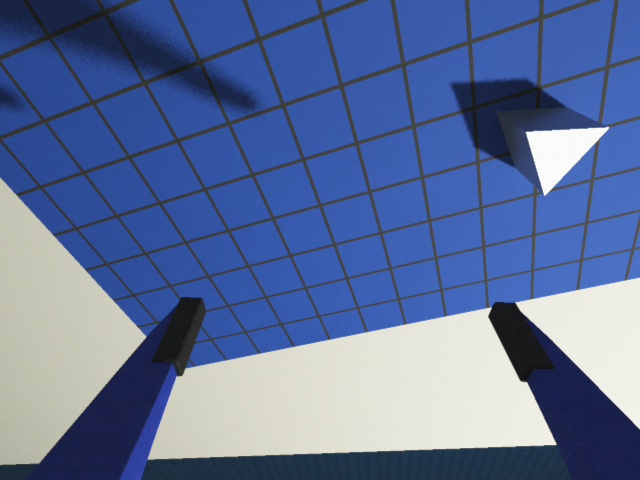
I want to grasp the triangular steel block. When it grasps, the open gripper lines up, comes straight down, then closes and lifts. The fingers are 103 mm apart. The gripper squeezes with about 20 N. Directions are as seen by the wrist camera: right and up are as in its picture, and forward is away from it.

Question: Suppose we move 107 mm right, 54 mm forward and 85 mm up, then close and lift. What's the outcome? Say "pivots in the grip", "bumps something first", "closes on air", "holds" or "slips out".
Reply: holds

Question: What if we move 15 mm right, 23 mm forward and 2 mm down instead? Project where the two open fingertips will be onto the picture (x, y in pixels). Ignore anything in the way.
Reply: [258, 299] and [498, 303]

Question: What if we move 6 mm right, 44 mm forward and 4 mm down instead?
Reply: [246, 296] and [458, 299]
